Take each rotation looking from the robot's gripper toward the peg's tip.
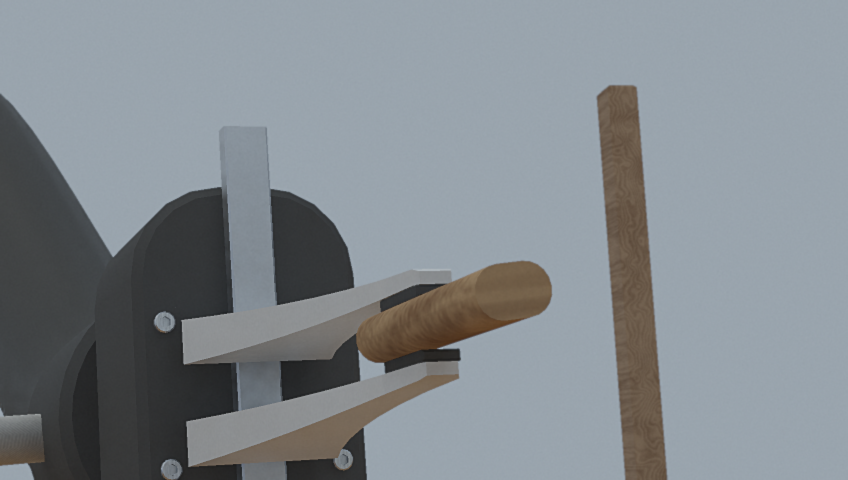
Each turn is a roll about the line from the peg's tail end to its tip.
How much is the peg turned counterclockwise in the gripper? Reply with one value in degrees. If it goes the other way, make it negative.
-5
